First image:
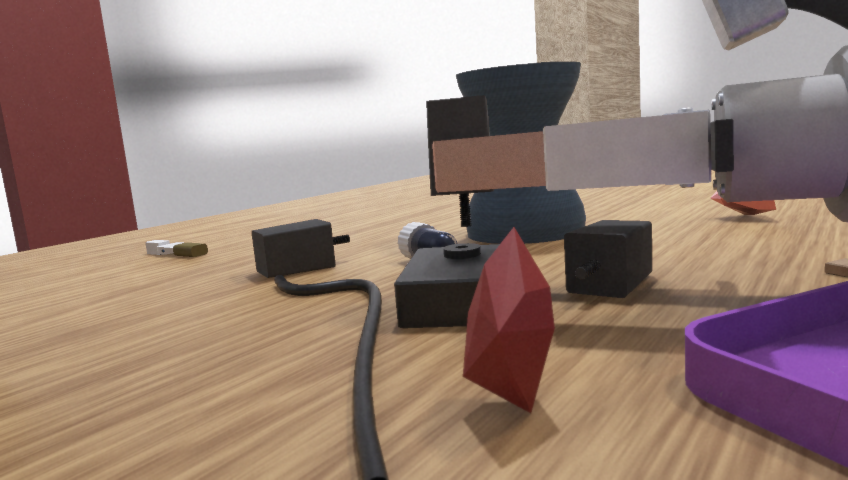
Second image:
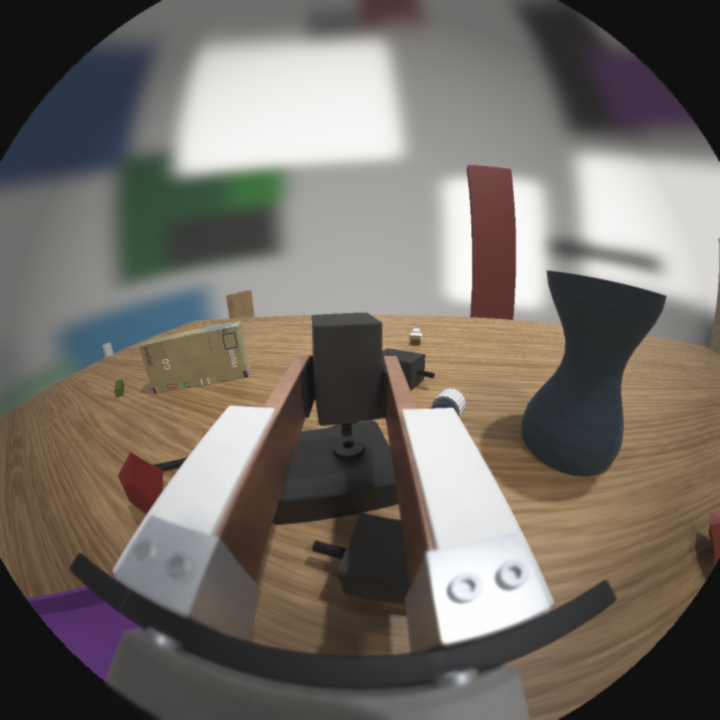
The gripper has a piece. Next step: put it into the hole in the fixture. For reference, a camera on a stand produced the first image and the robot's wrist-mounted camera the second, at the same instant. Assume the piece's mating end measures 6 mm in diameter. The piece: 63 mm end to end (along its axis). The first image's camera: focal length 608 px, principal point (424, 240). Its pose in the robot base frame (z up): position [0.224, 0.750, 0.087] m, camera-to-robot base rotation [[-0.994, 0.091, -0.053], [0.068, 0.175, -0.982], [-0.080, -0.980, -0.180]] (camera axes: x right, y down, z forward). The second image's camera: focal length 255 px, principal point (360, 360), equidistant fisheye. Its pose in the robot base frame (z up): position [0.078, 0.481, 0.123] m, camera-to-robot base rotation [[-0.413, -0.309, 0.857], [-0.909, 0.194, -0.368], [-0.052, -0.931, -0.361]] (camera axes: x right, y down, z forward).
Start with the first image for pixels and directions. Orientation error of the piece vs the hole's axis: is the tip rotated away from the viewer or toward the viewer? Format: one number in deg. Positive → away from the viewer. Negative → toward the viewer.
-3
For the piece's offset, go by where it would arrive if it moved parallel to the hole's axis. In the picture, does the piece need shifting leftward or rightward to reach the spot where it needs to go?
It needs shifting leftward.
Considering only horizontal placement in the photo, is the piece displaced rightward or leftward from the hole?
It's displaced rightward.
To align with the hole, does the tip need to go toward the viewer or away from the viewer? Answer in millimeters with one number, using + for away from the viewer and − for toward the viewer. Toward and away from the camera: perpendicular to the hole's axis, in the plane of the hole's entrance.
+0.8
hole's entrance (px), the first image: (461, 246)
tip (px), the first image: (466, 226)
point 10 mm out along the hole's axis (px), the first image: (460, 227)
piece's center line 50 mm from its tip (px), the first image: (459, 127)
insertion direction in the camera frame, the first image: [0.08, 0.98, 0.18]
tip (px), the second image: (346, 433)
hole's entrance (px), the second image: (348, 444)
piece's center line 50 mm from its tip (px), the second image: (344, 346)
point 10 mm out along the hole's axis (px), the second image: (347, 431)
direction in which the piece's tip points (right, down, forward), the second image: [0.00, 0.94, 0.35]
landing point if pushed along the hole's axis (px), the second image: (348, 448)
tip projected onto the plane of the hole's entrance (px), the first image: (467, 246)
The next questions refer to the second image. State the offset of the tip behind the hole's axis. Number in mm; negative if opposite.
-3.1
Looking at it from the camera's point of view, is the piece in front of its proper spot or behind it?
front
